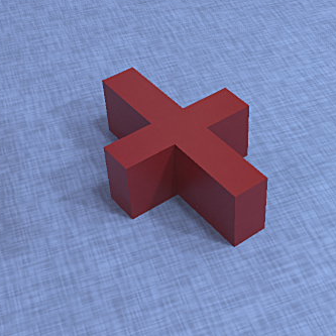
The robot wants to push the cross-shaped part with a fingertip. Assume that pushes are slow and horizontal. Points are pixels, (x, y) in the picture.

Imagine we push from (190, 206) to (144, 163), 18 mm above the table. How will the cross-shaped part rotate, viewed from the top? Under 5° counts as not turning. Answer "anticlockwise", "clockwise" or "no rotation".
clockwise
